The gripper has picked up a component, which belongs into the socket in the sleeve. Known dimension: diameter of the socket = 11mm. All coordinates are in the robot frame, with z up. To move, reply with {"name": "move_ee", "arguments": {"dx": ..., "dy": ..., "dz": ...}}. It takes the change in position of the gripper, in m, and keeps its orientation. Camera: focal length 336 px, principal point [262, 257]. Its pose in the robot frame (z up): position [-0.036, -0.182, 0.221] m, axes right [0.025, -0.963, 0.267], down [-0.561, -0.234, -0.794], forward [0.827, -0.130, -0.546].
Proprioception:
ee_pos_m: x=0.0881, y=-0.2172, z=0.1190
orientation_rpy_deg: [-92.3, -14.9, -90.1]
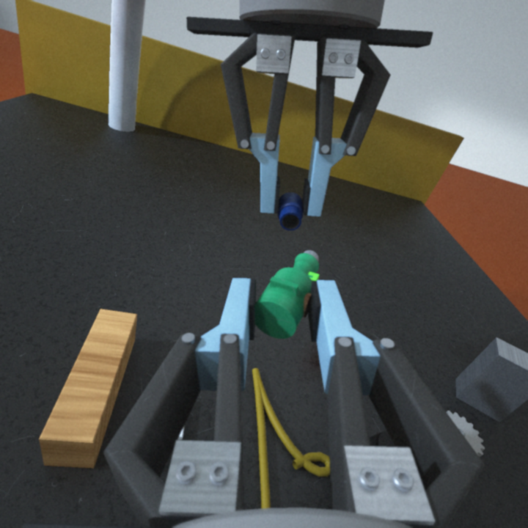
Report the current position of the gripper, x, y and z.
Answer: x=0.0881, y=-0.2172, z=0.1190
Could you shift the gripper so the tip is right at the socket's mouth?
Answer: {"name": "move_ee", "arguments": {"dx": 0.0305, "dy": 0.0115, "dz": 0.0032}}
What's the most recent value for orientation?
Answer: [-92.3, -14.9, -90.1]
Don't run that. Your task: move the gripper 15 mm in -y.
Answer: {"name": "move_ee", "arguments": {"dx": 0.0000, "dy": -0.0150, "dz": 0.0000}}
